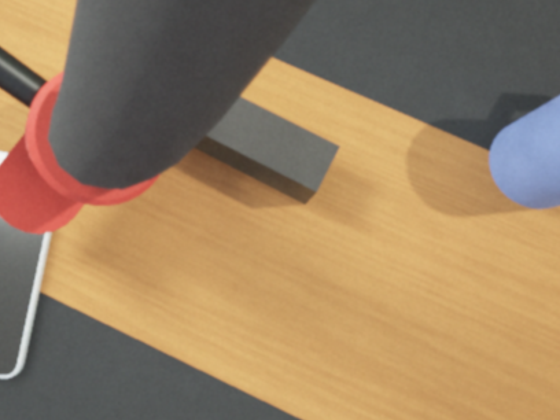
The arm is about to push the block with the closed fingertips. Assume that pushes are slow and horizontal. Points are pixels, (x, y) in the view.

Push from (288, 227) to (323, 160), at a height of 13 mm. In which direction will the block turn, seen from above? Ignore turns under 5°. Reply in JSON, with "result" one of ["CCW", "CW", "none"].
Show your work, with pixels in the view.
In the view, it goes mostly up.
The center of mass is at (255, 144).
The push's line passes right of the center of mass.
Pushing up, right of the center of mass, turns it counterclockwise.
Answer: {"result": "CCW"}
